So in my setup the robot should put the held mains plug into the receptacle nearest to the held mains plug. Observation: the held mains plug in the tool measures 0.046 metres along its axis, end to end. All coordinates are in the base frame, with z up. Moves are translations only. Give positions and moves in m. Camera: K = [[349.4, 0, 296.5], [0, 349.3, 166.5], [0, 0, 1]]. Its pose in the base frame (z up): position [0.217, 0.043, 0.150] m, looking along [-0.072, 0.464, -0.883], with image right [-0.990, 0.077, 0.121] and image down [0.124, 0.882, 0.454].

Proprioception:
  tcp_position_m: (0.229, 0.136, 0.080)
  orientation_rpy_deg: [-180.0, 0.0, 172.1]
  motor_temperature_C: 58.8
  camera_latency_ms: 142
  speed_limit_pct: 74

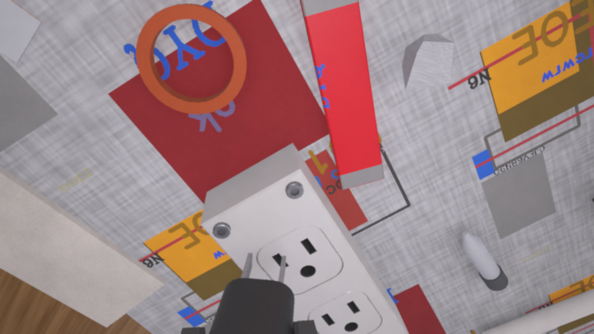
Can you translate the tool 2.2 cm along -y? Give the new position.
(0.229, 0.114, 0.080)

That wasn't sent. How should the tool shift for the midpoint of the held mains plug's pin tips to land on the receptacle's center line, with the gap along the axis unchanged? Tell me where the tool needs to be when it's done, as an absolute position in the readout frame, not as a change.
(0.215, 0.137, 0.080)
